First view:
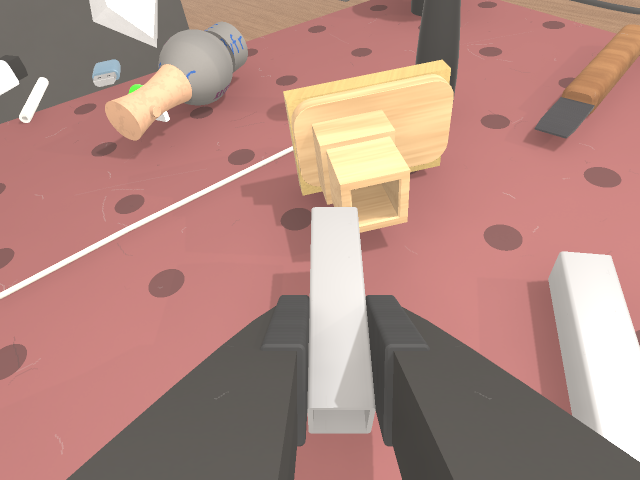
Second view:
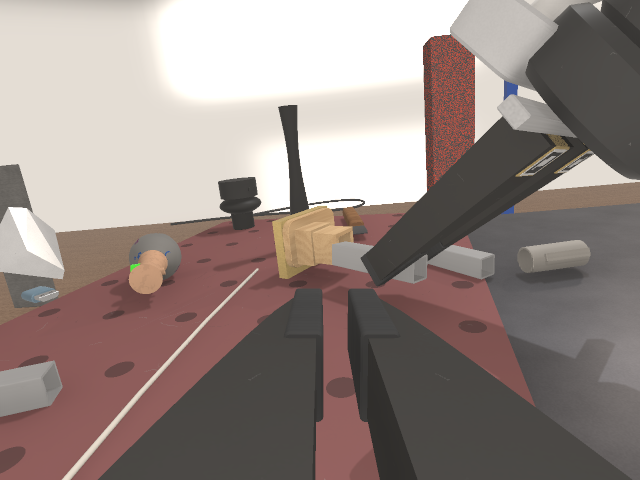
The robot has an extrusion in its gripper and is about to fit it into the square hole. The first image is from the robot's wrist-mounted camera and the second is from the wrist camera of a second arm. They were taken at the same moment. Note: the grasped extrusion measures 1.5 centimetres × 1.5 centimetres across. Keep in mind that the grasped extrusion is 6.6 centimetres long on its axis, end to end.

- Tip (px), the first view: (334, 223)
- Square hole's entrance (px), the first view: (375, 204)
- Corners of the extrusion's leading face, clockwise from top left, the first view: (311, 207), (357, 207), (355, 239), (312, 239)
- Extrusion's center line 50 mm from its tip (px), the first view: (338, 359)
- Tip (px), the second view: (339, 253)
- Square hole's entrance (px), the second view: (345, 245)
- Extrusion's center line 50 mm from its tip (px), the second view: (398, 264)
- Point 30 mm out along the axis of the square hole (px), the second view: (382, 248)
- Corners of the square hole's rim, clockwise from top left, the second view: (338, 238), (350, 232), (352, 253), (340, 259)
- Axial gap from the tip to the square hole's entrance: 4.2 mm
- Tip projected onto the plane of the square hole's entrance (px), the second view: (334, 252)
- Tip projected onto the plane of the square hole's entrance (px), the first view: (331, 215)

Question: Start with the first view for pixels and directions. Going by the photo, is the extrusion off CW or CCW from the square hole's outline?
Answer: It's off 5.8° CW.

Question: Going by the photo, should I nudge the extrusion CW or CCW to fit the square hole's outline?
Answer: Nudge it 5.8° CCW.

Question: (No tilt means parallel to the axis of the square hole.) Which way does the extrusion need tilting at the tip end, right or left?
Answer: Left

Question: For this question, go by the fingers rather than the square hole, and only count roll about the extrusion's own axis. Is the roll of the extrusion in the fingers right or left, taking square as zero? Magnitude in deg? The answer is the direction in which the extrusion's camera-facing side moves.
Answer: Left, 0.2°

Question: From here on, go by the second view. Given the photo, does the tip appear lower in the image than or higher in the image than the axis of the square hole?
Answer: Lower

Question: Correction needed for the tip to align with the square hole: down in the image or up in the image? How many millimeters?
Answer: Up, 5.7 mm

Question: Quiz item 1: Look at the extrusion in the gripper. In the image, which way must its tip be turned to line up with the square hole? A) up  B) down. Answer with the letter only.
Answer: B

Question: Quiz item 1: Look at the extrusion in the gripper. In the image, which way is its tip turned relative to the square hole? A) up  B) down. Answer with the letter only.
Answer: A
